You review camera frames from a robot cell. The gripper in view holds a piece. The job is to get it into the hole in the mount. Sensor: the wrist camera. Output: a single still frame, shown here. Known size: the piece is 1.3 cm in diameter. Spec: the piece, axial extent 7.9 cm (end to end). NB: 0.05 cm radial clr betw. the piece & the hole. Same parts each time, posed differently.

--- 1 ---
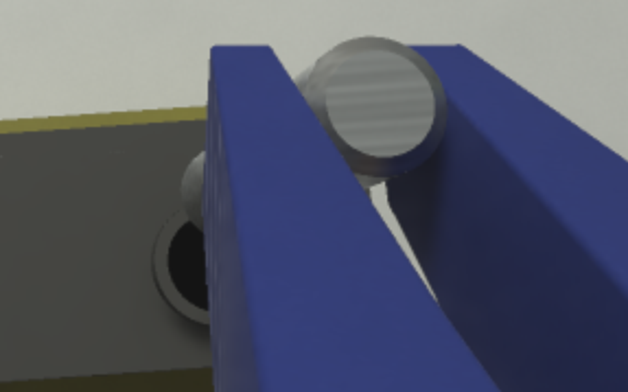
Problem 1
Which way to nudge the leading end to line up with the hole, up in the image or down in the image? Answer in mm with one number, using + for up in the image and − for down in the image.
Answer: -8.5
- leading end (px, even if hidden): (226, 194)

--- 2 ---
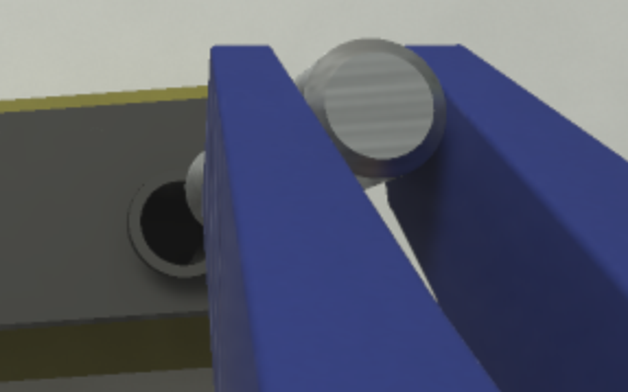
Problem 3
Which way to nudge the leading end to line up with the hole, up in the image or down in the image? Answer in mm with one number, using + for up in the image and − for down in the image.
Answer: -0.4
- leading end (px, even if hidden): (230, 191)

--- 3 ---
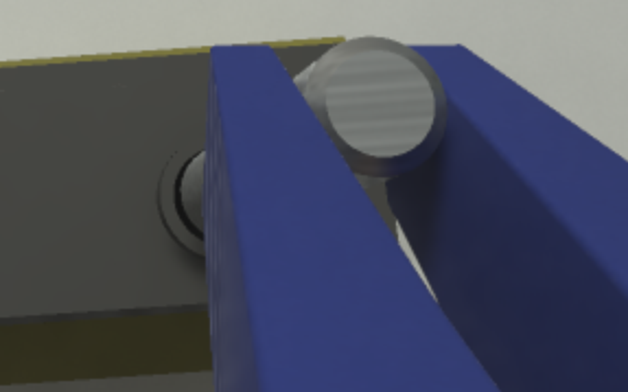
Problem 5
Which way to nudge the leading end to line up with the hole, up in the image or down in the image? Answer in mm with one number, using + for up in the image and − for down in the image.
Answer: 0.0
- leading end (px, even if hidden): (226, 194)

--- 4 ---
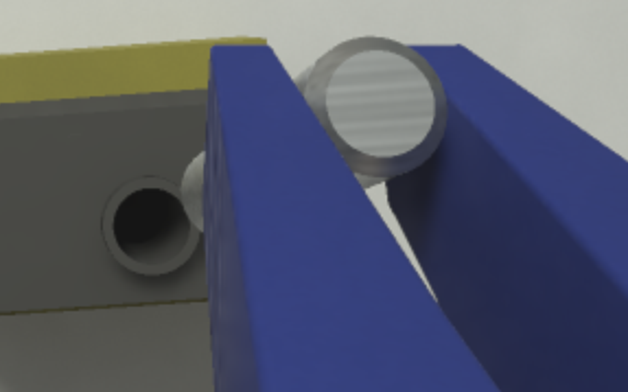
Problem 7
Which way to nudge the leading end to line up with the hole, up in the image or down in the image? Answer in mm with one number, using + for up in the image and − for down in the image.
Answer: -13.7
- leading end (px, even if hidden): (226, 194)

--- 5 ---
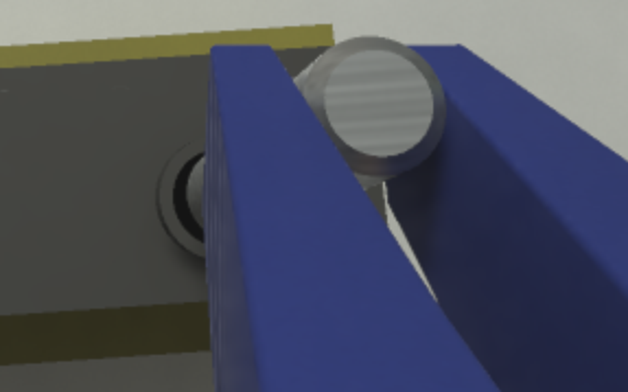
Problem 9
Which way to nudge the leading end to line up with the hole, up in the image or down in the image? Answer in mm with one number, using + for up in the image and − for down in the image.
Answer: 0.0
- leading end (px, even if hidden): (232, 195)

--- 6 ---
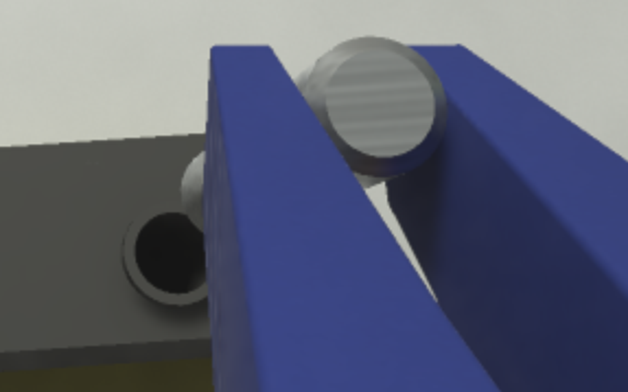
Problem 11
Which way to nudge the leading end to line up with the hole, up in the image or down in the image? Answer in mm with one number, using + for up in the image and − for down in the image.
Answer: 0.0
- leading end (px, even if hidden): (226, 194)

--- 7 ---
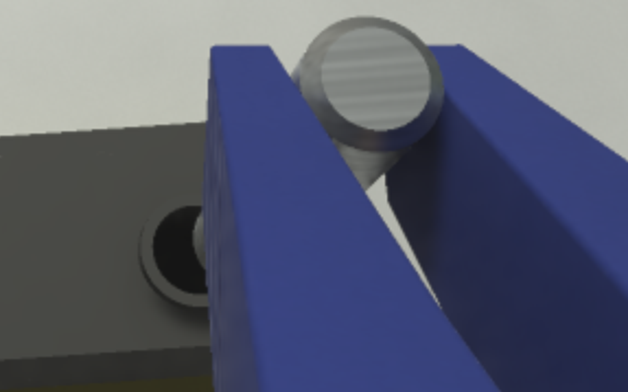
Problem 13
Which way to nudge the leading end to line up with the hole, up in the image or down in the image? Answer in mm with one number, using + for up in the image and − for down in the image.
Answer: 4.7
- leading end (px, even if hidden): (239, 243)

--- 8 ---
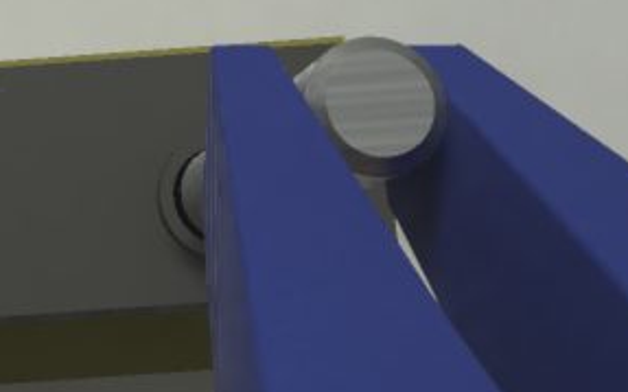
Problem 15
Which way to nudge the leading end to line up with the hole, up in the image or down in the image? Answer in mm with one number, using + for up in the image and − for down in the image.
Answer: 0.2
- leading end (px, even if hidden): (226, 194)
